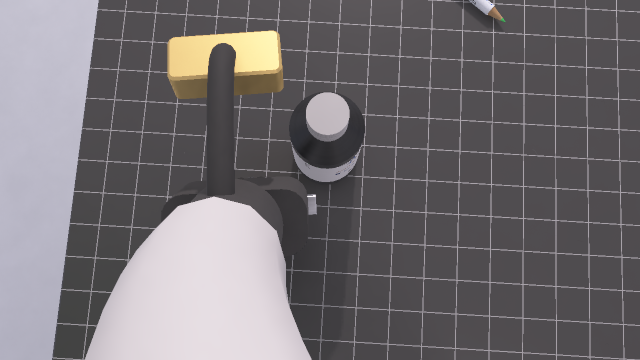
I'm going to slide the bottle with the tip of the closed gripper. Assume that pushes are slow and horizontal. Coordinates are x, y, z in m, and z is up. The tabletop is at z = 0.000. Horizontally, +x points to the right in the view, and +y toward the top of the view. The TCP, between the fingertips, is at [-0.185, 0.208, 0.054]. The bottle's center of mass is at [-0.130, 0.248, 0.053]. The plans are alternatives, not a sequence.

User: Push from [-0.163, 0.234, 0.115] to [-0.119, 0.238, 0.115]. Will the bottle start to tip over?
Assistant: Yes

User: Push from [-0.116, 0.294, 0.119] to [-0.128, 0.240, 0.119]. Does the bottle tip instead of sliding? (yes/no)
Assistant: yes

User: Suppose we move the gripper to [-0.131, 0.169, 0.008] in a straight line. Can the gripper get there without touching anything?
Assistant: No.

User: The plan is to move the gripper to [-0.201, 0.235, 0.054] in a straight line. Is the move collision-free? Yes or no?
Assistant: Yes
